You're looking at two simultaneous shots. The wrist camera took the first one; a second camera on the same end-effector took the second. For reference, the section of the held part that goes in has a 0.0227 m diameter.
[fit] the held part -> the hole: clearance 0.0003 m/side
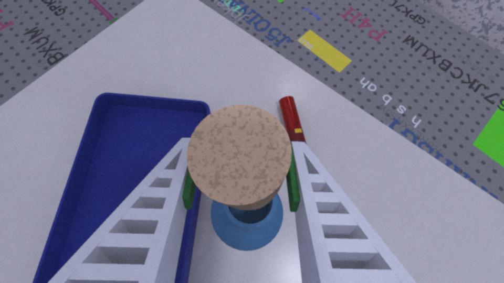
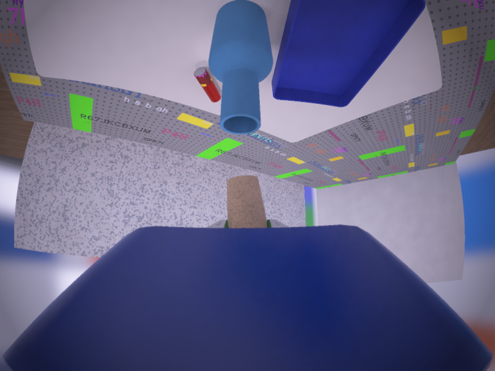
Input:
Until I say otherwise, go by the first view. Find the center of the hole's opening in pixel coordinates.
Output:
[250, 200]
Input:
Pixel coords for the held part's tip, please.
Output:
[250, 183]
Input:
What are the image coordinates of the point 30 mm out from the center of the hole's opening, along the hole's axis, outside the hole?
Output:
[252, 190]
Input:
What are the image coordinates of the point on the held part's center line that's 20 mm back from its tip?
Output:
[246, 171]
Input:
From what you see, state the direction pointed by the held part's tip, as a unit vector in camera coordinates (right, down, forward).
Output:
[0.07, 0.34, 0.94]
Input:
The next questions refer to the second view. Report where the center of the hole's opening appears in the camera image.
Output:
[240, 125]
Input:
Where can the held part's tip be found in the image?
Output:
[242, 180]
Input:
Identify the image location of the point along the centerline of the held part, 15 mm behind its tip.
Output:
[245, 203]
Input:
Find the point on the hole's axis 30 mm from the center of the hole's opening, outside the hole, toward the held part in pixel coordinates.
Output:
[240, 166]
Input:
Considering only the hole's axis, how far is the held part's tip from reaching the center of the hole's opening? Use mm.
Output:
38.2 mm
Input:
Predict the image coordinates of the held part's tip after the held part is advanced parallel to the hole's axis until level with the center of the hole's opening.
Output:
[242, 125]
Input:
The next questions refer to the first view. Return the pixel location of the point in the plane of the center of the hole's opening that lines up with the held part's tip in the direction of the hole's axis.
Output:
[247, 198]
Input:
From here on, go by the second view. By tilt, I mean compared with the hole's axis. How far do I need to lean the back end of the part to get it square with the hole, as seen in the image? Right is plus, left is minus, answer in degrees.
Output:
-6.1°
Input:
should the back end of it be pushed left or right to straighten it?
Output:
left
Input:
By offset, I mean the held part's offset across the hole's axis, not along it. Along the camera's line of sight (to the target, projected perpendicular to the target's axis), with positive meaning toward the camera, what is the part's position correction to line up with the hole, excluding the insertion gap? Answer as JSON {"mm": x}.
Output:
{"mm": 1.0}
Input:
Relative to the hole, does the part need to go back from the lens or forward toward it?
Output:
Forward toward the lens, 1.0 mm.
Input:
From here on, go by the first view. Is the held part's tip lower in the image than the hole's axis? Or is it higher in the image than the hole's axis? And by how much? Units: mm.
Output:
1.1 mm higher
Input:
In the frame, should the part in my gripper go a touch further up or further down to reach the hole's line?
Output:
down
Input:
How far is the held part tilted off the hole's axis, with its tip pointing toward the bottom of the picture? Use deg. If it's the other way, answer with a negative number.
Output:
-0.9
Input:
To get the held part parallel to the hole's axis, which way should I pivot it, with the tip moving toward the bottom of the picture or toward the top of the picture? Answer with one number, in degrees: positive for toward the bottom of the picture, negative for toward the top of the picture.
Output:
+0.9
